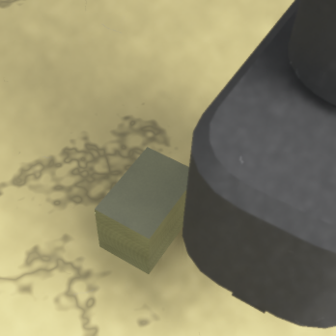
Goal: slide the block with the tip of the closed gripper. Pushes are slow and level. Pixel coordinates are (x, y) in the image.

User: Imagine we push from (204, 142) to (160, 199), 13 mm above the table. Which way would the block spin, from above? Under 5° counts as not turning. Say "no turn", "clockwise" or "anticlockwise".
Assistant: no turn
